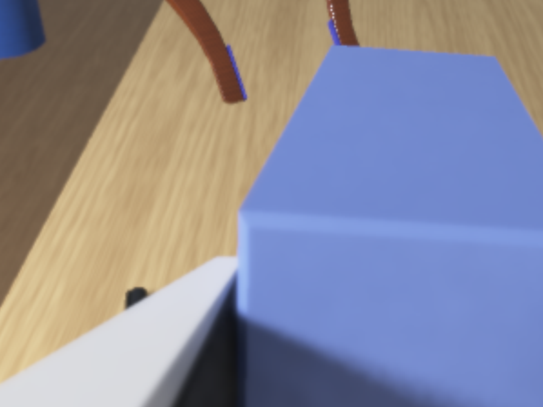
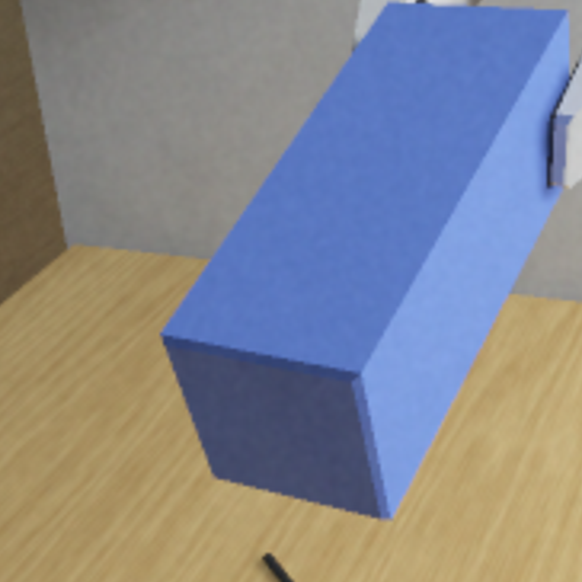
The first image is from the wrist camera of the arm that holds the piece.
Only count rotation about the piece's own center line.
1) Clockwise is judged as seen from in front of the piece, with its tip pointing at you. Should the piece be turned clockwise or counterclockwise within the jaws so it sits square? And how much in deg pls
clockwise, 4°

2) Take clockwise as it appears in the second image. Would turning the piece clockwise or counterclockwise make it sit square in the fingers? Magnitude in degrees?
clockwise, 4°

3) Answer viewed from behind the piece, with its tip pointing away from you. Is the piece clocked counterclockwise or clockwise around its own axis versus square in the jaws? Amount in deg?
clockwise, 4°
